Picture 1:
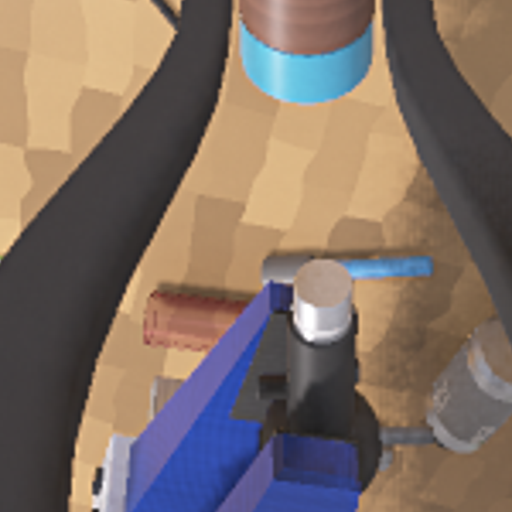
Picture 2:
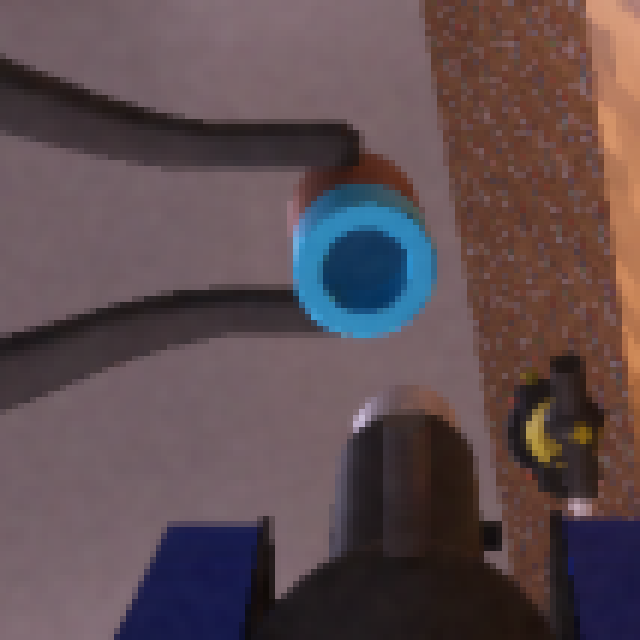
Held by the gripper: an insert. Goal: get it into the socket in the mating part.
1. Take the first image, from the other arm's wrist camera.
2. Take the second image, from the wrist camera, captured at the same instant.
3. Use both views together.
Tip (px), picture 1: [323, 282]
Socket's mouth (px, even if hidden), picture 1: [307, 53]
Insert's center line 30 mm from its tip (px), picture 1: [321, 413]
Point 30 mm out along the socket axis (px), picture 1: [307, 205]
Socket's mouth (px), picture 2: [366, 270]
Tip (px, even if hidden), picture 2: [407, 432]
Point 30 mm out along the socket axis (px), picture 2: [387, 372]
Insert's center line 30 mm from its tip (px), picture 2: [405, 635]
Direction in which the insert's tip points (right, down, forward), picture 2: [-0.05, -0.18, 0.98]
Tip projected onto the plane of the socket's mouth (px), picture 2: [368, 251]
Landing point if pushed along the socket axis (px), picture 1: [325, 51]
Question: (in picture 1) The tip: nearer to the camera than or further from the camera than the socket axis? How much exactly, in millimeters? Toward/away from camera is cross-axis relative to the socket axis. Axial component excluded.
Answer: 0 mm
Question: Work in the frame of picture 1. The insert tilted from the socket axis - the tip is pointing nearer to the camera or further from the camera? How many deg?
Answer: Further, 5.6°
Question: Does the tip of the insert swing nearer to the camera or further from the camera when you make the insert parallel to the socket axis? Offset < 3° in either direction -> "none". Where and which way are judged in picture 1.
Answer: Nearer
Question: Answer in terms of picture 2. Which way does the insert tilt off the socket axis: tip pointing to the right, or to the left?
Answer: Right
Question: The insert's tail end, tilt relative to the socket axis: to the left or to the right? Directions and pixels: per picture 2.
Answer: Left
